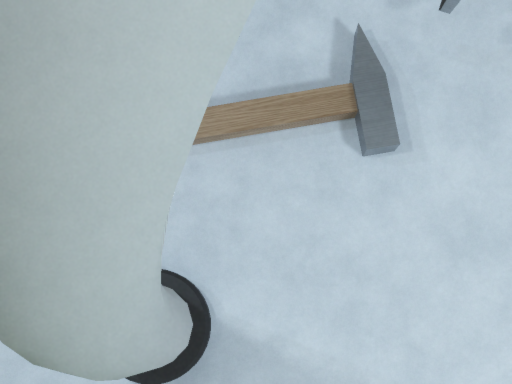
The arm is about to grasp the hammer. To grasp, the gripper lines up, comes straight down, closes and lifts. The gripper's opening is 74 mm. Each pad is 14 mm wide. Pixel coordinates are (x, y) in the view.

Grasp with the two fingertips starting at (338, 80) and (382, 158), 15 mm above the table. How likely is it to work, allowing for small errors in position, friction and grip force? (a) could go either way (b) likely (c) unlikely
b
